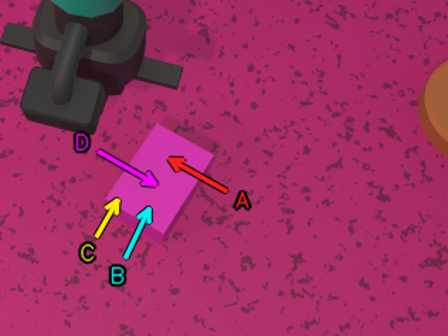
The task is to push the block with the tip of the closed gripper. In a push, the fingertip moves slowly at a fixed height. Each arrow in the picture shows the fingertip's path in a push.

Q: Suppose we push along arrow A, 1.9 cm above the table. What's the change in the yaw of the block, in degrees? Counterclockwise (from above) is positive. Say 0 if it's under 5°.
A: 38
